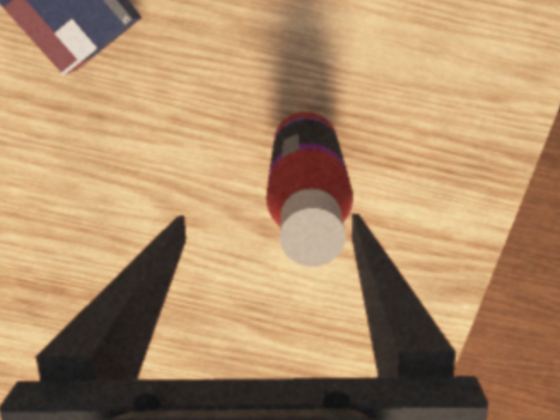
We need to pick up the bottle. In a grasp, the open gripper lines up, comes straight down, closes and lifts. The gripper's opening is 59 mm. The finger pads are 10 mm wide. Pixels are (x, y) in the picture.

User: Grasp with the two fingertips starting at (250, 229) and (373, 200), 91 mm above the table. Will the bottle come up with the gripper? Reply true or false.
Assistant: true
